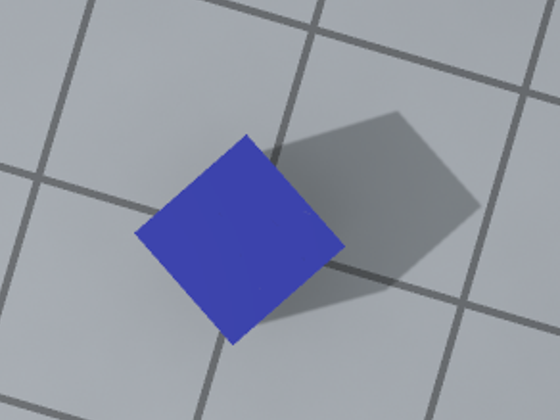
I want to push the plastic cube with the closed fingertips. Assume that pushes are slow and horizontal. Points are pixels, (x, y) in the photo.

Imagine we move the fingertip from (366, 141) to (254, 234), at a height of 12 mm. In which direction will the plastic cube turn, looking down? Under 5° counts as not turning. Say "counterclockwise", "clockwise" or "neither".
neither
